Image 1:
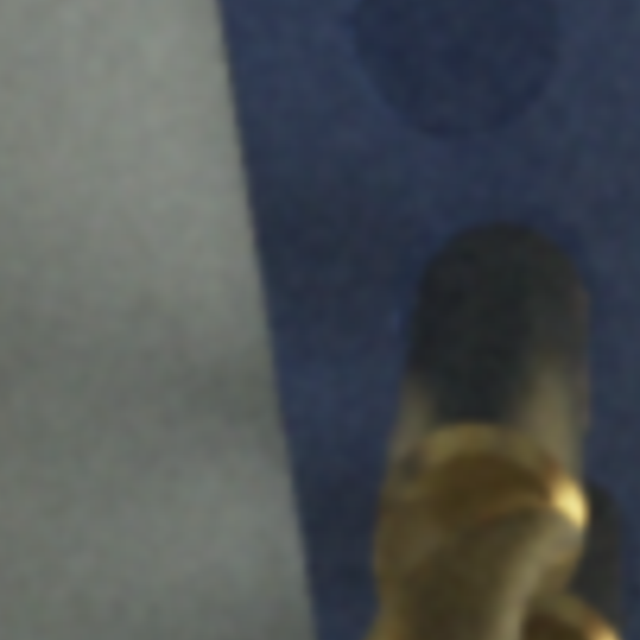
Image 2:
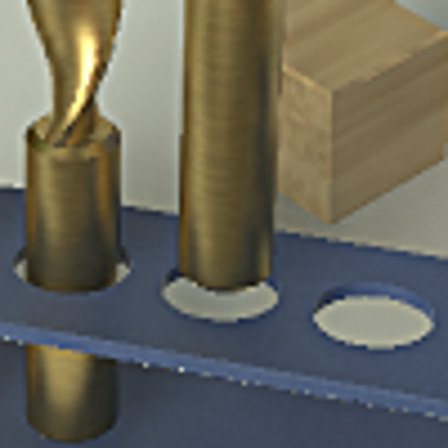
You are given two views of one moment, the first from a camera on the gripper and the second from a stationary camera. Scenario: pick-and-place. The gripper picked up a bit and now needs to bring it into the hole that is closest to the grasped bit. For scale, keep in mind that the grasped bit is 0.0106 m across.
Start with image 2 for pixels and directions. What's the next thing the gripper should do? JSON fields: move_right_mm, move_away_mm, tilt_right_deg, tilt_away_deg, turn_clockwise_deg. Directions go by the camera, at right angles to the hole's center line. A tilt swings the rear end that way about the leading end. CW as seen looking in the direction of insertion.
{"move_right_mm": -0.4, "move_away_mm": 0.7, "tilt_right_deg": 0, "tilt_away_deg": 0, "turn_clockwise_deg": 0}
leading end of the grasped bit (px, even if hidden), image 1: (501, 302)
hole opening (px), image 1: (495, 301)
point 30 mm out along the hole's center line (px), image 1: (478, 471)
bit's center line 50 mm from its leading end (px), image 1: (469, 623)
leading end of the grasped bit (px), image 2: (225, 273)
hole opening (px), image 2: (220, 288)
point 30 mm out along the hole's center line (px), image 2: (228, 45)
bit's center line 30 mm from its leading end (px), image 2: (233, 28)
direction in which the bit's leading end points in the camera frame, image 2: [0.01, 0.89, 0.45]
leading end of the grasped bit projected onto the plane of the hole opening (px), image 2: (224, 291)
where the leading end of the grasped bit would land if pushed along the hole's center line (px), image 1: (502, 291)
